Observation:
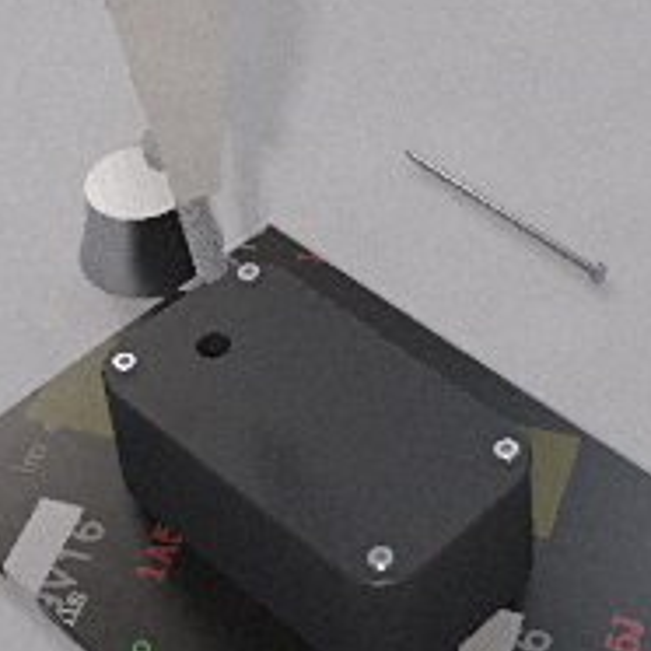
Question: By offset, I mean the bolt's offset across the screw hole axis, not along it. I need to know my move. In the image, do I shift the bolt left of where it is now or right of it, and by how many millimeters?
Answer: Left of it, 1.6 mm
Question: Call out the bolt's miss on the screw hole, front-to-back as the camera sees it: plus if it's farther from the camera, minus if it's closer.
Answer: -1.6 mm
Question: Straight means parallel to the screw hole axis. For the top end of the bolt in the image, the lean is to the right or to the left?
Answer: left
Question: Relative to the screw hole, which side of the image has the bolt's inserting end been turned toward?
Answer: Right
